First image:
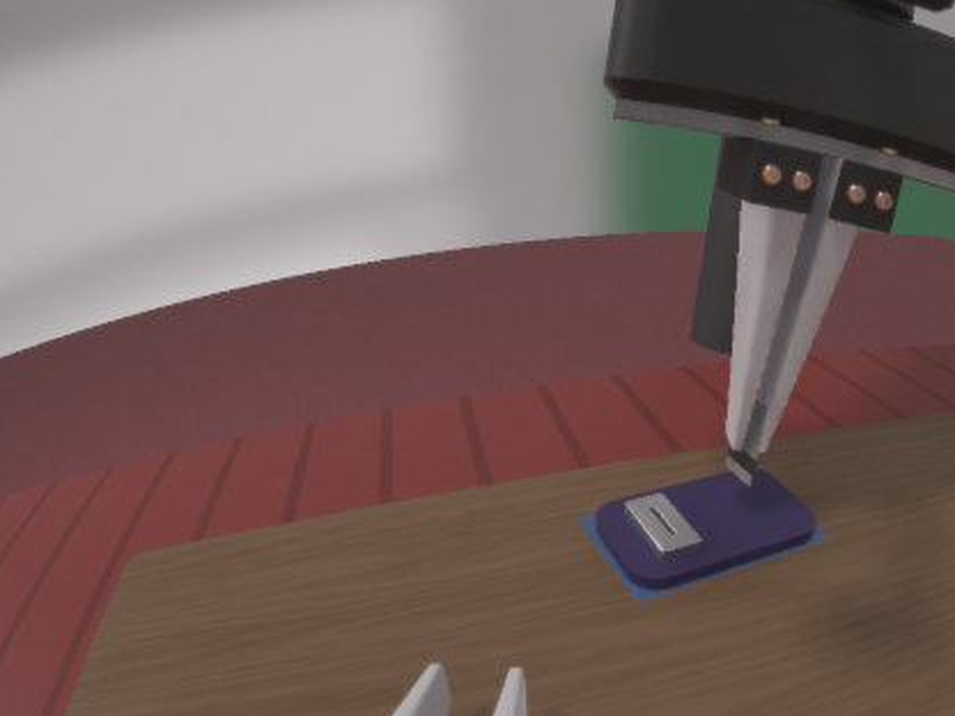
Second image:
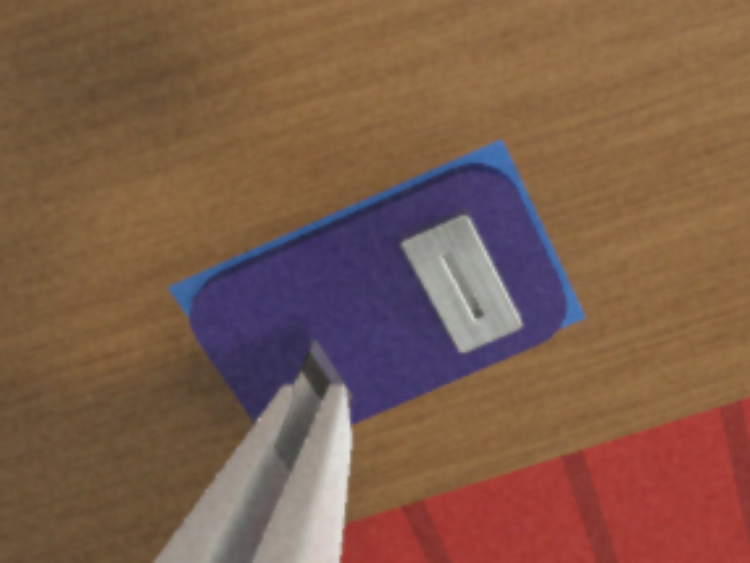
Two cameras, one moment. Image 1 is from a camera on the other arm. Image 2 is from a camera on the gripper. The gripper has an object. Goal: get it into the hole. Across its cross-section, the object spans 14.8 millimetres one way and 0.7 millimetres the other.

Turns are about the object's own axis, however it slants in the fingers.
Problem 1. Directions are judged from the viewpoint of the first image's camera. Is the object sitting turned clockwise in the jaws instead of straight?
no
